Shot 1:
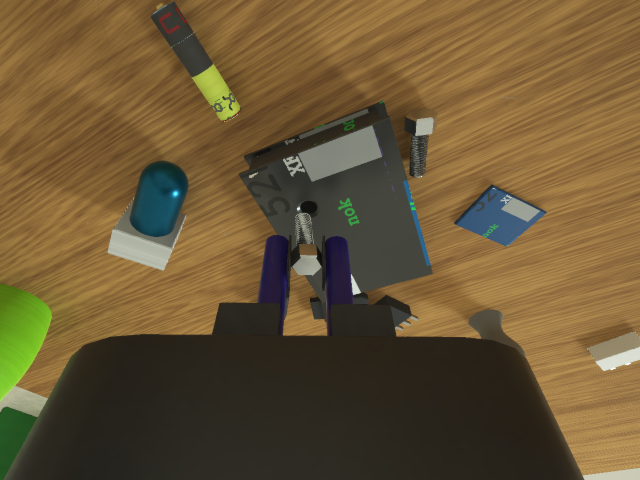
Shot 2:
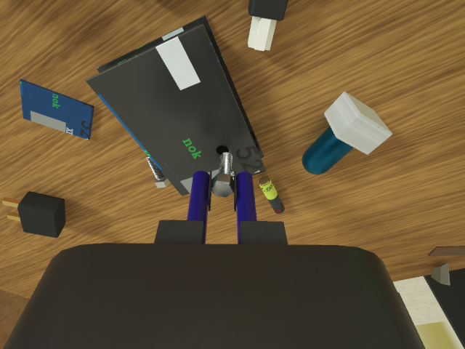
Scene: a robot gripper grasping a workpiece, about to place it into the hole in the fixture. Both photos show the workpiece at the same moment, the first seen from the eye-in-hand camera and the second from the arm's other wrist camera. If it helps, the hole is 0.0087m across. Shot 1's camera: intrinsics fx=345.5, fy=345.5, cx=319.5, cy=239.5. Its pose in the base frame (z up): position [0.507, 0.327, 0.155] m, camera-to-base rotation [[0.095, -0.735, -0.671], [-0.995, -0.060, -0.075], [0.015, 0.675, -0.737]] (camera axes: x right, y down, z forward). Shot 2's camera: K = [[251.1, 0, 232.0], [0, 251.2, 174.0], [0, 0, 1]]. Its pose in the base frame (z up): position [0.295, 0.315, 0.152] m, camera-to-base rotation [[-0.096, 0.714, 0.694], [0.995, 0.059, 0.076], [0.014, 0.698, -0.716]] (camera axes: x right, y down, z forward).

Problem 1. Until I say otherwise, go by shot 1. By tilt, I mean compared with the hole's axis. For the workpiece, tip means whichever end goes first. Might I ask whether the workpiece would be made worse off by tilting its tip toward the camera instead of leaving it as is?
Yes
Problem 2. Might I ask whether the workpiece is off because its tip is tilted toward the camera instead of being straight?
Yes
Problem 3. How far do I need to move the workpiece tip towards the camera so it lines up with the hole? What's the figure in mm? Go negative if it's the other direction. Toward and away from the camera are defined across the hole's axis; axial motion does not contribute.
0.8
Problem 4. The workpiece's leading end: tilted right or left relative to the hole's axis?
Left
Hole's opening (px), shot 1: (308, 208)
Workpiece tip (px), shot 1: (302, 218)
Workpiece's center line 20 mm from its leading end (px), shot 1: (305, 248)
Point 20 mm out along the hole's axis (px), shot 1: (308, 235)
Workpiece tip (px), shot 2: (226, 156)
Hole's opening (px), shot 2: (222, 151)
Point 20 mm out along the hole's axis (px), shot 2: (222, 171)
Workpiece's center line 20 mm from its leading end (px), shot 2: (223, 177)
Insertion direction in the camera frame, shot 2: [-0.01, -0.70, 0.72]
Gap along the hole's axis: 6.5 mm
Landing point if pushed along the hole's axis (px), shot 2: (226, 150)
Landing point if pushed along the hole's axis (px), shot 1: (303, 210)
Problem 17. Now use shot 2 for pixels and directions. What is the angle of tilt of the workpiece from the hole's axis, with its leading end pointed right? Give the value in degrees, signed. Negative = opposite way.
5
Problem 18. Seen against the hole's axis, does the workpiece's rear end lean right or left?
Left
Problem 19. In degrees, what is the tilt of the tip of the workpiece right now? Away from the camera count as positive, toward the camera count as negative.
+2°
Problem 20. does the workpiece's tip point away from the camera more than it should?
yes
